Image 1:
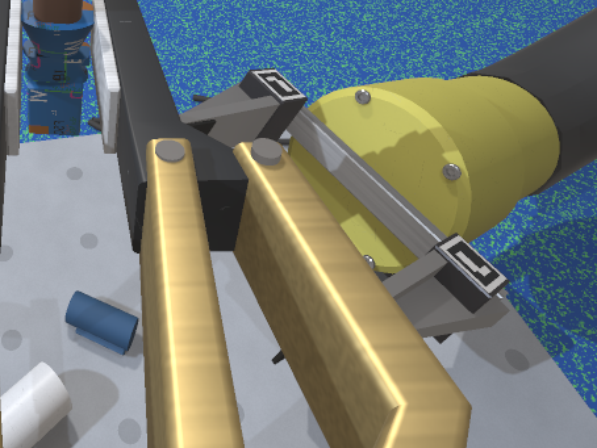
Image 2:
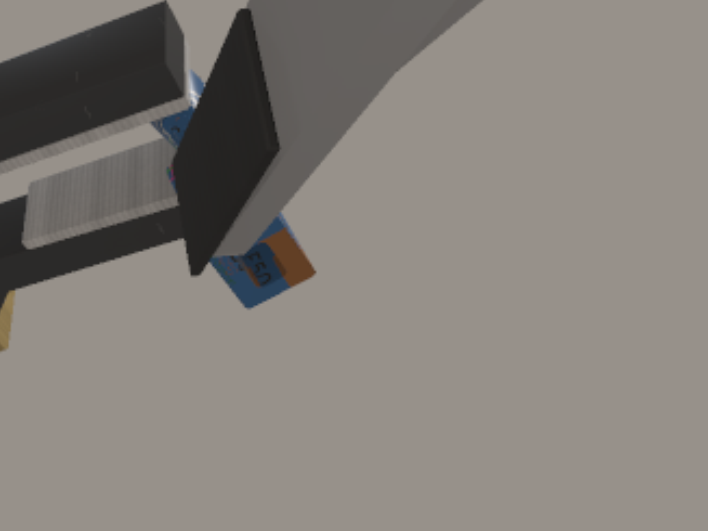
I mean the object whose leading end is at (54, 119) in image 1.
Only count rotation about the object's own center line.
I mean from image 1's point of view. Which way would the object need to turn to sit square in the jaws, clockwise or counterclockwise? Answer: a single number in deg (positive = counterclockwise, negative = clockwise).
+4.7
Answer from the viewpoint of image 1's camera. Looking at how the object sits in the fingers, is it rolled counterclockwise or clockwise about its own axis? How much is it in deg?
clockwise, 4.7 degrees
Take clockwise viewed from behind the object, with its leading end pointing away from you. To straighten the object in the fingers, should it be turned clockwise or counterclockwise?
counterclockwise
